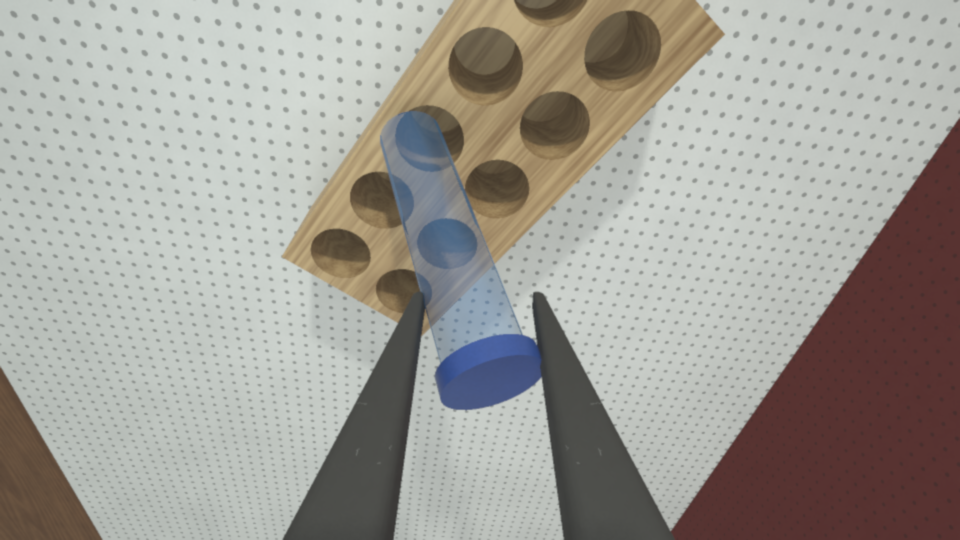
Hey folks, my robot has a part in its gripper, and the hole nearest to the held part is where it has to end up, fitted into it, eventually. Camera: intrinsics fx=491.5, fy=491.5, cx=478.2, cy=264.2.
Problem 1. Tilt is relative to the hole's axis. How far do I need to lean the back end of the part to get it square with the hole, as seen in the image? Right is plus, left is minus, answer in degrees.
-21°
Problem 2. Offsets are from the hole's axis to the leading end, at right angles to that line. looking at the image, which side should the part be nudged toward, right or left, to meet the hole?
right
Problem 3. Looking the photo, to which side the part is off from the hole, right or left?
Left
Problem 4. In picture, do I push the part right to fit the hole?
Yes
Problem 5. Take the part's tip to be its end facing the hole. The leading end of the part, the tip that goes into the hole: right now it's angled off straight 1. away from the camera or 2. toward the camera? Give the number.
2
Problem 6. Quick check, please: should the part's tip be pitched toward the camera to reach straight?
No
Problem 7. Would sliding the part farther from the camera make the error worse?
No
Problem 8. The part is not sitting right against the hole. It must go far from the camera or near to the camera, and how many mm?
Far from the camera, by 1 mm.
